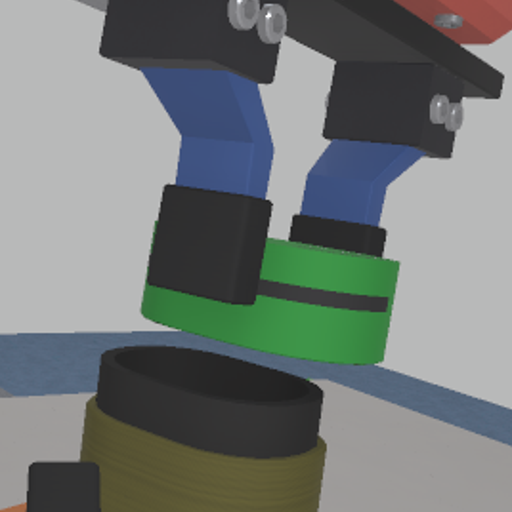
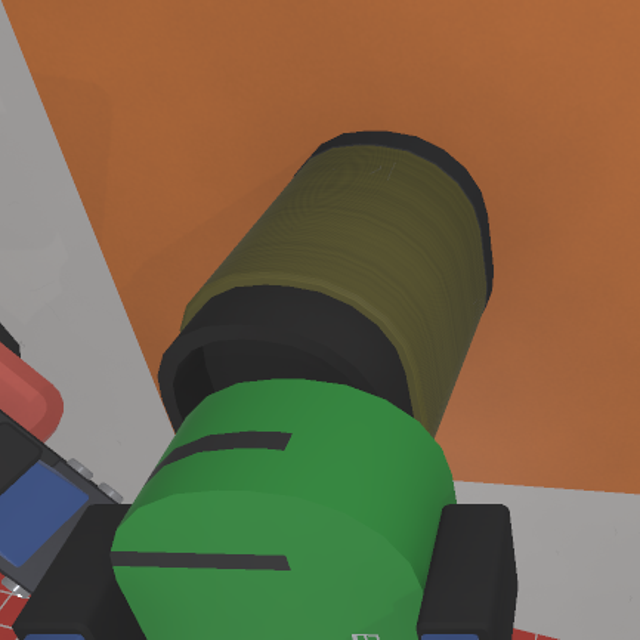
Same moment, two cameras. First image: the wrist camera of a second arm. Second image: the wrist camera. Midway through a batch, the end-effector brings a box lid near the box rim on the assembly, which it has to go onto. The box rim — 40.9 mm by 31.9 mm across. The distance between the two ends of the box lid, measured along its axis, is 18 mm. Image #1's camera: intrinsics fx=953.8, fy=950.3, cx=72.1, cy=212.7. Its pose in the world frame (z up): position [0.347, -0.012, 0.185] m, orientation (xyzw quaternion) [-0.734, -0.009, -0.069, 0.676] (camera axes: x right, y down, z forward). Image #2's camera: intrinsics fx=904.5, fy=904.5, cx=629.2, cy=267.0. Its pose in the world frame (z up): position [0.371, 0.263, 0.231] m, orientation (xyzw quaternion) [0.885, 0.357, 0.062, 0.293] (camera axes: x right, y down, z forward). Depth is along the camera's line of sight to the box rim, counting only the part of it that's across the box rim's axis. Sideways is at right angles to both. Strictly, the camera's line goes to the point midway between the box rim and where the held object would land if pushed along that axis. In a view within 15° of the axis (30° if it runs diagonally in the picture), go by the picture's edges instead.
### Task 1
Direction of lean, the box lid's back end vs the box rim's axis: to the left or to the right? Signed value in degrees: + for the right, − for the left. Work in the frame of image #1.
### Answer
2.1
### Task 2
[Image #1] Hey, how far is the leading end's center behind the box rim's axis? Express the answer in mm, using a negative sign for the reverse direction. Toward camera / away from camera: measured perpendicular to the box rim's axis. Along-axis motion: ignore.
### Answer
5.1
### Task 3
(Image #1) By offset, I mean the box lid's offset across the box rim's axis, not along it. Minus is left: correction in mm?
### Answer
-7.8 mm
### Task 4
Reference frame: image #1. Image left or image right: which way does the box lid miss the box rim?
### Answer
Image right
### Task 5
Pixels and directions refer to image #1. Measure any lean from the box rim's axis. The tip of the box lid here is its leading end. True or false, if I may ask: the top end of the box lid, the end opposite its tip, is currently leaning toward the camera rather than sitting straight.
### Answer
False
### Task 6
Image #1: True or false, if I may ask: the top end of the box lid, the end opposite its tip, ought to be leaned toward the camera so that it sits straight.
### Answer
True
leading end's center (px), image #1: (257, 335)
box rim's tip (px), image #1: (209, 372)
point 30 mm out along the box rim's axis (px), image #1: (230, 210)
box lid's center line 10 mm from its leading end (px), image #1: (266, 282)
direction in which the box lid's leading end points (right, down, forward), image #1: [-0.16, 0.99, 0.03]
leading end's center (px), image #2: (327, 501)
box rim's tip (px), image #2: (282, 439)
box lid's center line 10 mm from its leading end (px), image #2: (302, 563)
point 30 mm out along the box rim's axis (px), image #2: (173, 629)
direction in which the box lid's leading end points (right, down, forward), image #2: [0.03, -0.57, 0.82]
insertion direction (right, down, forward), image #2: [0.10, -0.56, 0.82]
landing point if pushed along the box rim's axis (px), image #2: (345, 463)
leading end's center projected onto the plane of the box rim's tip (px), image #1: (252, 372)
